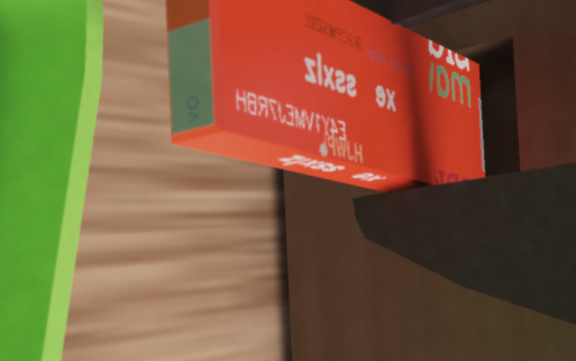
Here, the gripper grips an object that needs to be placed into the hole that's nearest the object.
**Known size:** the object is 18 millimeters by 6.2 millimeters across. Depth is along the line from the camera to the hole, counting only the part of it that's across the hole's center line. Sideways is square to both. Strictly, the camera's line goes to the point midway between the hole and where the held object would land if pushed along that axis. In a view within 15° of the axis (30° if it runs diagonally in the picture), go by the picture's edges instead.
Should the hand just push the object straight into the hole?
Yes. It's lined up and straight, so guide it straight in.
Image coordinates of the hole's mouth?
[469, 138]
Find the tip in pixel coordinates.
[462, 135]
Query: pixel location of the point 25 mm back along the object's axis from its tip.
[374, 105]
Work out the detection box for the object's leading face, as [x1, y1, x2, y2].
[441, 71, 483, 199]
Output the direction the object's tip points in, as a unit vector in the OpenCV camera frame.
[0.68, 0.00, 0.74]
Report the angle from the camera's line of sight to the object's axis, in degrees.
25
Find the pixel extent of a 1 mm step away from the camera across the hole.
6.9
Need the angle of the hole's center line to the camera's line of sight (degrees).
25
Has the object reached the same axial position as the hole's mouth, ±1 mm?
Yes
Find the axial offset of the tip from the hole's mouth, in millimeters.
0.2
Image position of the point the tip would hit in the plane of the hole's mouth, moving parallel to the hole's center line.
[462, 136]
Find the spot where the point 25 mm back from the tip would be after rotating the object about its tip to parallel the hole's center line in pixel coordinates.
[374, 104]
